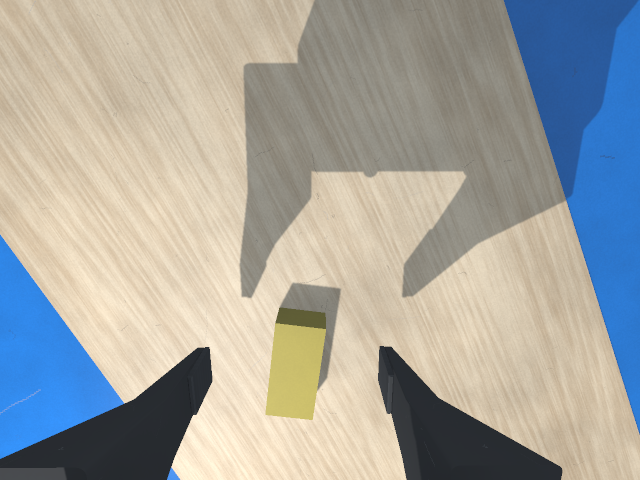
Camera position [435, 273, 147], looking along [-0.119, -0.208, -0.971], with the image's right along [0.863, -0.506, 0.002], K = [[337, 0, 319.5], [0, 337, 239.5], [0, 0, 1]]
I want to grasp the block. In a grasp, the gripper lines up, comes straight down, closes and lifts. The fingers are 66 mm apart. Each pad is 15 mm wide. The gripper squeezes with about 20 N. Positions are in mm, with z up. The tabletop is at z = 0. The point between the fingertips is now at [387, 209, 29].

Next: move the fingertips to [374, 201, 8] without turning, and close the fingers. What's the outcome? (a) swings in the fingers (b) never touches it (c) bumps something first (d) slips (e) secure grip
e

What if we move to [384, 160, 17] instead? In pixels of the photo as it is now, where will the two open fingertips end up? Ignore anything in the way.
[277, 431] and [420, 430]

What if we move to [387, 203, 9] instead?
[234, 346] and [378, 346]

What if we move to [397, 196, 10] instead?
[259, 350] and [404, 349]
